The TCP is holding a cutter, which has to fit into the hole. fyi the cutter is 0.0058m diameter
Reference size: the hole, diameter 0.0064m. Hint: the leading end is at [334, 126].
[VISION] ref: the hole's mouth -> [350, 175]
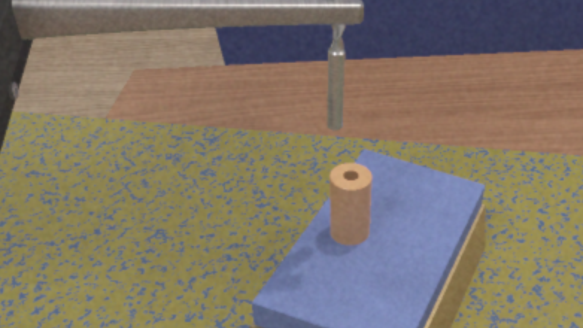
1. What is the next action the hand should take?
Move the cutter 6 mm right and 1 mm to the far side. Then guide it straight in.
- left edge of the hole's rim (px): [343, 175]
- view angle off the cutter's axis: 54.0 deg
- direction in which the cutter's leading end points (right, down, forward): [-0.15, 0.73, 0.66]
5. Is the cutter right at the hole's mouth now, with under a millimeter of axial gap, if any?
no
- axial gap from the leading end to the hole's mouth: 25 mm
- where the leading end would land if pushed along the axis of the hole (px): [334, 176]
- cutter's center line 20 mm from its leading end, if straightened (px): [334, 81]
